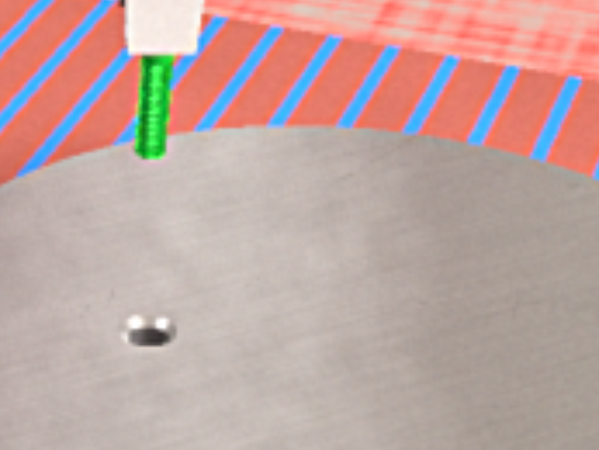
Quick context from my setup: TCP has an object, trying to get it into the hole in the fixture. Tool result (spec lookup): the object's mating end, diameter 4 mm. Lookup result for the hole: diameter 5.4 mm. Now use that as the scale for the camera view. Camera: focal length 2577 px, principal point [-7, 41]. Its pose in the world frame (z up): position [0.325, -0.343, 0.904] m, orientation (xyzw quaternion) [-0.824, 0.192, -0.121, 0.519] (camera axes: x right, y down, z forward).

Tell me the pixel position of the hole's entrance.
[148, 331]
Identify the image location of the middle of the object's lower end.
[149, 151]
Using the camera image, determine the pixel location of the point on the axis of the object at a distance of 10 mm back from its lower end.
[155, 81]
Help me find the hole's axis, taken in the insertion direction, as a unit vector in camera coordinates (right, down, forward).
[0.00, 0.90, 0.43]
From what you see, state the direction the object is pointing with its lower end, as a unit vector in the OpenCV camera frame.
[-0.04, 0.85, 0.52]
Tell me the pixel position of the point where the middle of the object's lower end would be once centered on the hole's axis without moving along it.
[154, 150]
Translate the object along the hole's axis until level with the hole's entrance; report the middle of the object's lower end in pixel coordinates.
[144, 333]
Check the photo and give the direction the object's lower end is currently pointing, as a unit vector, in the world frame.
[0.01, 0.11, -0.99]
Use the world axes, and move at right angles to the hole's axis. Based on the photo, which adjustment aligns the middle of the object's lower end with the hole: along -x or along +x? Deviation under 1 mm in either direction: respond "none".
none
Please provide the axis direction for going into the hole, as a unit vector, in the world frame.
[0.00, 0.00, -1.00]
